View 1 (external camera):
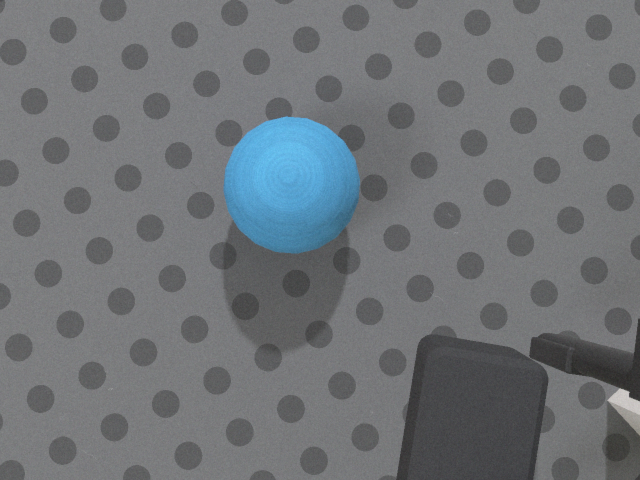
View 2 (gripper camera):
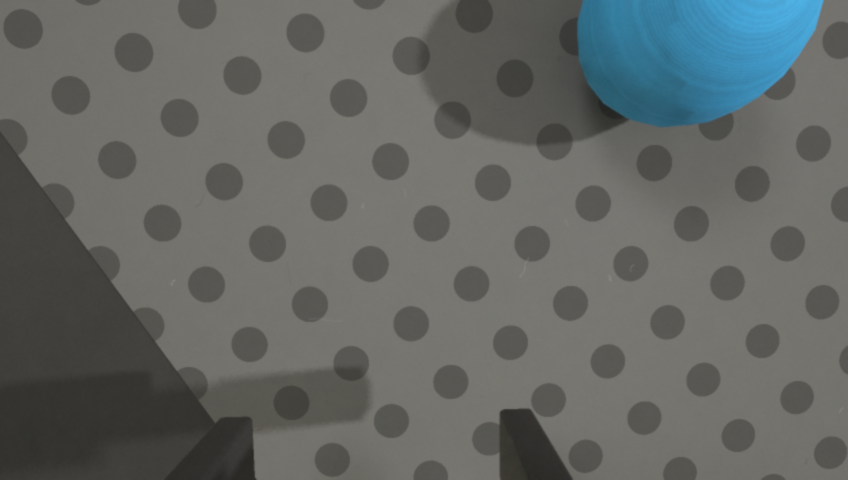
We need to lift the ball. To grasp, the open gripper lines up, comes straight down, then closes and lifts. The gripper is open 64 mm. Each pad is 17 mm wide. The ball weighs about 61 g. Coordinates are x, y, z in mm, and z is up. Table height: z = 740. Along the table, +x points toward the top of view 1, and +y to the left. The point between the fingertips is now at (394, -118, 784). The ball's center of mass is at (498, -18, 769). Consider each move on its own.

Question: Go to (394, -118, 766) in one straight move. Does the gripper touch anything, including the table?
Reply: No

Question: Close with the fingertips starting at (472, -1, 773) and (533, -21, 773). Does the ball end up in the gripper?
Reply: Yes.

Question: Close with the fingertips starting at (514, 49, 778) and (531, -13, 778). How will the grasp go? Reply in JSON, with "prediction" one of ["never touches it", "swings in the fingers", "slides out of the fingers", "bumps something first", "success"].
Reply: {"prediction": "bumps something first"}

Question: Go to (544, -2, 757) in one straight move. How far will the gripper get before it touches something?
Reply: About 137 mm

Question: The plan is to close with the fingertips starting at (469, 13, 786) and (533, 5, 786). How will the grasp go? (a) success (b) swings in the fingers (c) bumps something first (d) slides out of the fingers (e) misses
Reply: d

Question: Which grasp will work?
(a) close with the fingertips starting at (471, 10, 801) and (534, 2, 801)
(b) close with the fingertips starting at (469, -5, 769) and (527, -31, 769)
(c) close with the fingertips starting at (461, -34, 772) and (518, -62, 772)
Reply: (b)
